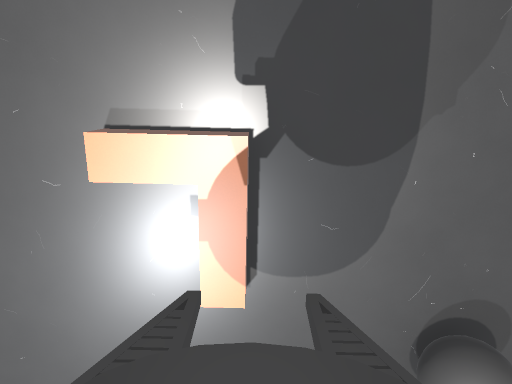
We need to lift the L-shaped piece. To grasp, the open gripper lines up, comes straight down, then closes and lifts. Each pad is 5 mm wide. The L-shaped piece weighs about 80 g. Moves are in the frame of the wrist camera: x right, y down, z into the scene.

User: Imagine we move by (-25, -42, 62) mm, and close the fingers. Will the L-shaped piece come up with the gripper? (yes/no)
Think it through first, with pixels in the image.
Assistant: Open fingertips: (175, 184) and (244, 185)
Their height above the table: 12 mm
Way in: a finger hits the L-shaped piece at (247, 185).
Answer: no
